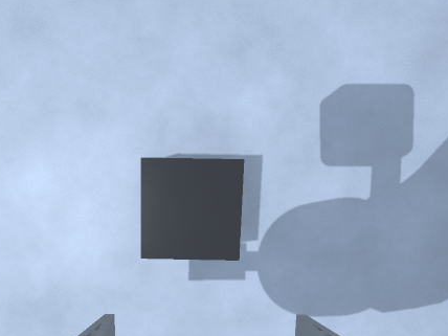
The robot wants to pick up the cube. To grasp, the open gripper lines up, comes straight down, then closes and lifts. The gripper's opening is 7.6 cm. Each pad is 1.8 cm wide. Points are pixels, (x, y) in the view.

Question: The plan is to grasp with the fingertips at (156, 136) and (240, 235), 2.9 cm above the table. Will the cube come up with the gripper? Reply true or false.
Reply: false
